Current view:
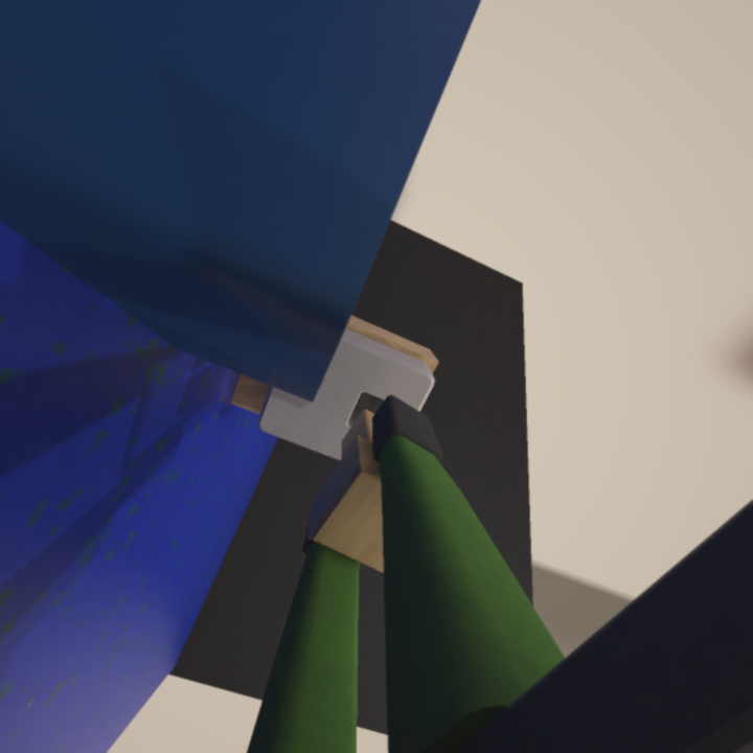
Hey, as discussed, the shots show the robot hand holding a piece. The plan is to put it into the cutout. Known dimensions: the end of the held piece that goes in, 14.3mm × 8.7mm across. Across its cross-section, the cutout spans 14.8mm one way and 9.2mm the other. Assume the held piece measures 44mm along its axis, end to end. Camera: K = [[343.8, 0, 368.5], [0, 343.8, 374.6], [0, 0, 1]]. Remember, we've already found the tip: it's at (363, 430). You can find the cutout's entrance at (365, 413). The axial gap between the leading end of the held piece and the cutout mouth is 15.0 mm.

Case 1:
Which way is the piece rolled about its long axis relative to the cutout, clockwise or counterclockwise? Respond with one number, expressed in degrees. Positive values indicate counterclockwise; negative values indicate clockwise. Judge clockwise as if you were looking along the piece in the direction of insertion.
-9.5

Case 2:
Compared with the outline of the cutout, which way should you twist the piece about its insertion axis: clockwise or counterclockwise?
Twist it counterclockwise.

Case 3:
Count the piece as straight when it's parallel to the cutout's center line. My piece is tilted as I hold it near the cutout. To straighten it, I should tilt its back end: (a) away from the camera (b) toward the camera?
a

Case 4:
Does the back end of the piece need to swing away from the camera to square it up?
Yes
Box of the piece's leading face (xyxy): [344, 410, 382, 450]
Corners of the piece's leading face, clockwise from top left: (364, 410), (382, 420), (361, 450), (344, 440)
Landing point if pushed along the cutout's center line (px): (363, 412)
